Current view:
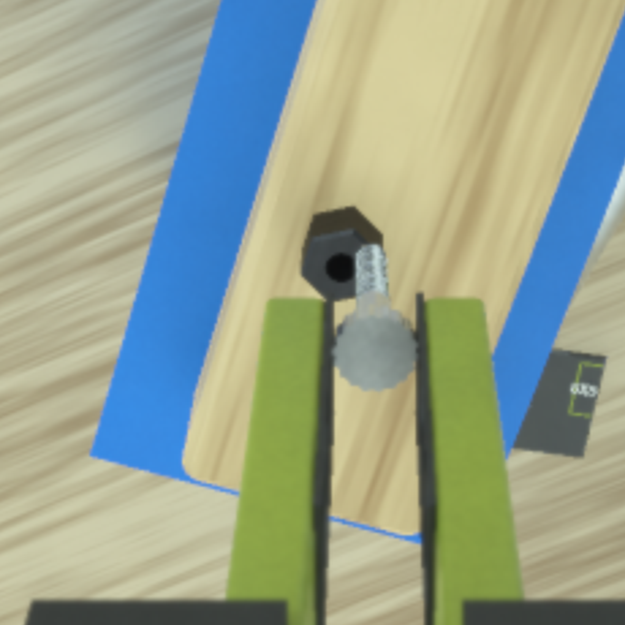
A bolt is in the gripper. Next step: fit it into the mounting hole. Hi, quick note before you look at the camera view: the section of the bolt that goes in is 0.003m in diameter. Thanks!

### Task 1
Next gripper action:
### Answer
Shift the bolt 3.0 mm left and 10.0 mm away from the camera. Then push it straight in.
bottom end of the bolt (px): [370, 258]
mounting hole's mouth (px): [341, 267]
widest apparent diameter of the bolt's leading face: 32 px
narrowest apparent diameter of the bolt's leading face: 29 px
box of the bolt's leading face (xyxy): [355, 243, 386, 272]
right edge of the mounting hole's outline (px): [357, 268]
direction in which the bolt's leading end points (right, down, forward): [-0.02, -0.39, 0.92]
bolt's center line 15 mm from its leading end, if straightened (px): [371, 328]
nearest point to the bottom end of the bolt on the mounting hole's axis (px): [338, 352]
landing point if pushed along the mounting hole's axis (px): [370, 181]
